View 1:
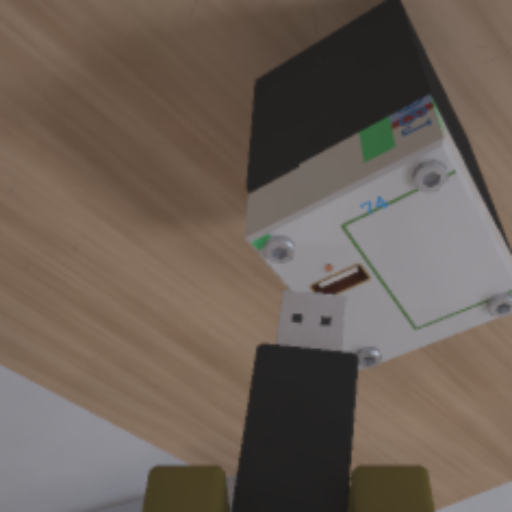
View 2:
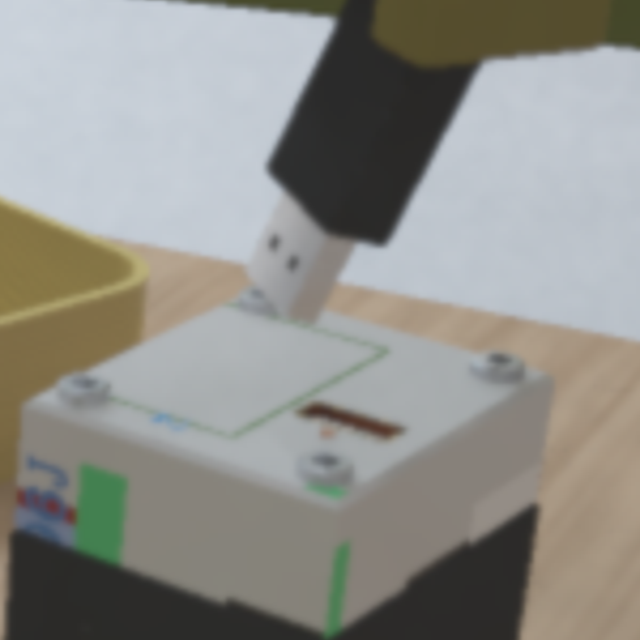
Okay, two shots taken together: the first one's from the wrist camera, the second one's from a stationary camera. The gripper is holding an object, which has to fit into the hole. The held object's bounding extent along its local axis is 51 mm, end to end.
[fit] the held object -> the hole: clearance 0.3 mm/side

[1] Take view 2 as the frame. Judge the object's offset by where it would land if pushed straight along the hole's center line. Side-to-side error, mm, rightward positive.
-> -10.0 mm
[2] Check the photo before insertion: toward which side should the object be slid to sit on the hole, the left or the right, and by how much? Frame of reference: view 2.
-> The right, 10.0 mm
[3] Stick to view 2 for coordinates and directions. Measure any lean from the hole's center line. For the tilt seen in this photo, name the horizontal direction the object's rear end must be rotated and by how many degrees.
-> Left, 19°
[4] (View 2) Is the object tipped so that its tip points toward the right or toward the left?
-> Its tip points toward the left.
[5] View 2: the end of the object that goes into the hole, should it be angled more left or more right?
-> right
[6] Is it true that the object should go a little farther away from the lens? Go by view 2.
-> Yes
